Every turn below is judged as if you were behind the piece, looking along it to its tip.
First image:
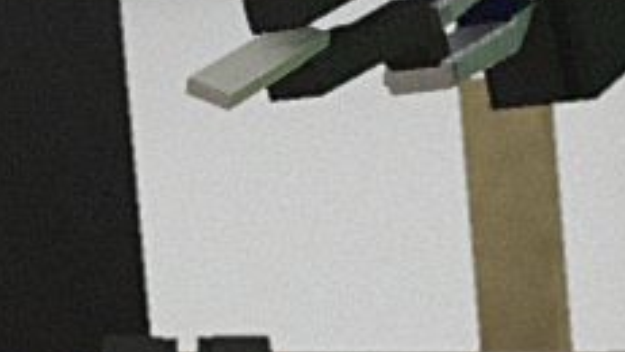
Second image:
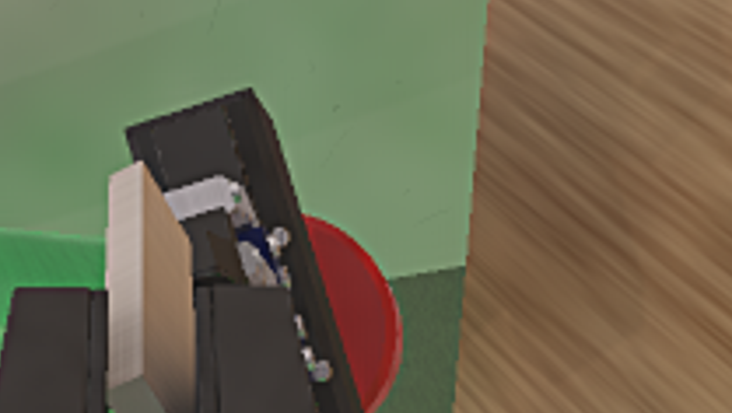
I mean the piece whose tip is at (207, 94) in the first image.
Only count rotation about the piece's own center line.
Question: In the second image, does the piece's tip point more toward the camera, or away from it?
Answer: away
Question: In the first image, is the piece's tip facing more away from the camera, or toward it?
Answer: toward
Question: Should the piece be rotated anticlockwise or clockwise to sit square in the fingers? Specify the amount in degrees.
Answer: clockwise, 28 degrees
